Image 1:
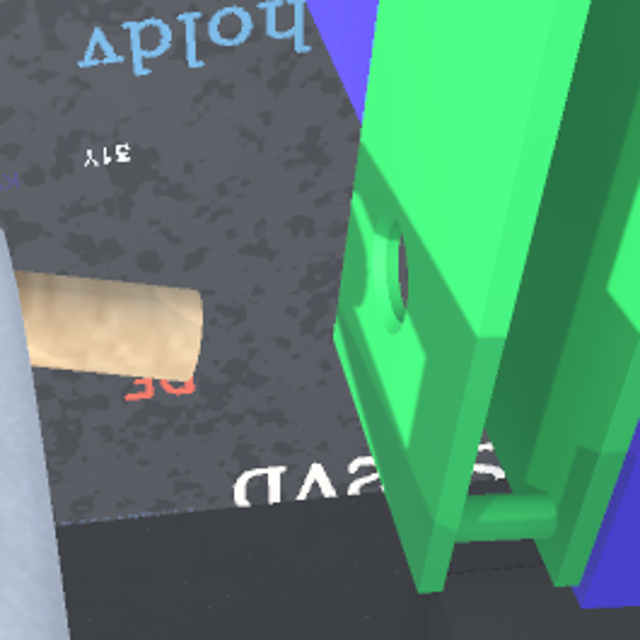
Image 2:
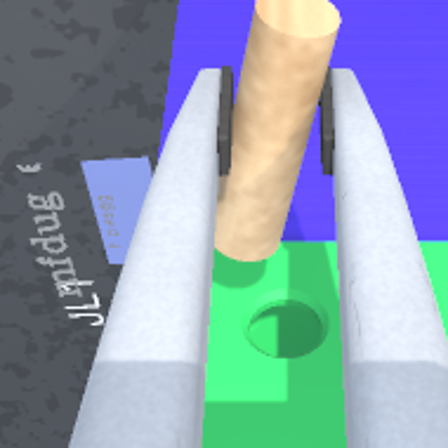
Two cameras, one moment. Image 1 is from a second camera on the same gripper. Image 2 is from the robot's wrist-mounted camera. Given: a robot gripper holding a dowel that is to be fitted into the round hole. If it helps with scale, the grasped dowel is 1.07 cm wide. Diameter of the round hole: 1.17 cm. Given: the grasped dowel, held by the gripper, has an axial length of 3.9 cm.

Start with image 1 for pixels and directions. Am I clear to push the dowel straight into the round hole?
Not yet. Swing the dowel's back end 9° toward the bottom of the picture and 6° away from the viewer, pivoting on its tip. Shift the dowel 6 mm toward the top of the picture and 2 mm toward the viewer. Then slide it straight in.
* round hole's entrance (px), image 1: (389, 272)
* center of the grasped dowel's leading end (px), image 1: (190, 335)
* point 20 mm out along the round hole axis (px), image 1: (211, 282)
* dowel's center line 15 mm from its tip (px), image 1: (62, 322)
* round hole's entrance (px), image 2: (285, 322)
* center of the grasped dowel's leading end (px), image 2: (244, 234)
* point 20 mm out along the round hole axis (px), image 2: (285, 235)
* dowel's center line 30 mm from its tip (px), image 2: (283, 70)
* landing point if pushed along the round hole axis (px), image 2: (247, 333)
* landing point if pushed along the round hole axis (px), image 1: (387, 324)
